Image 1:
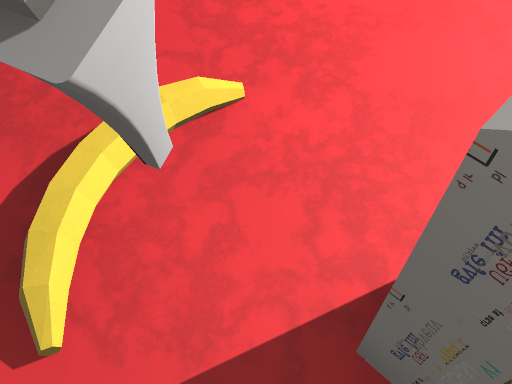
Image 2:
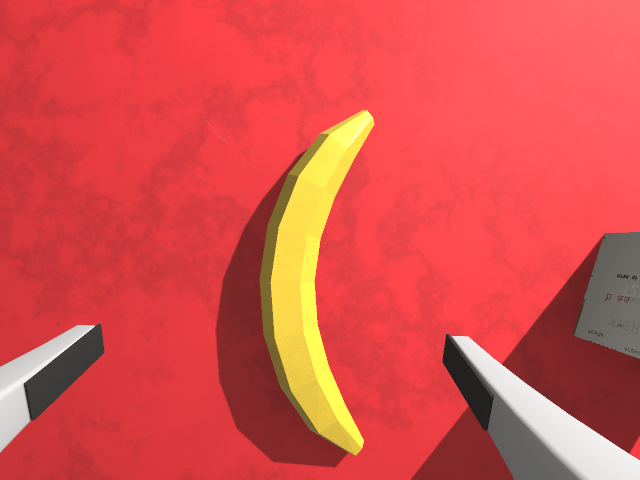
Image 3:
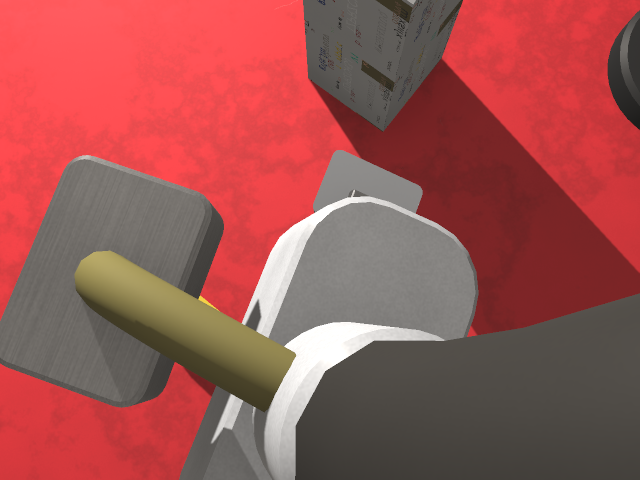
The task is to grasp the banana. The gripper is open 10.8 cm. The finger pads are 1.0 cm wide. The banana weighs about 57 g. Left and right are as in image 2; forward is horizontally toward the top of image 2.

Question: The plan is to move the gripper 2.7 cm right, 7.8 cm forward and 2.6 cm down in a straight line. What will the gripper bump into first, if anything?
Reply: Nothing
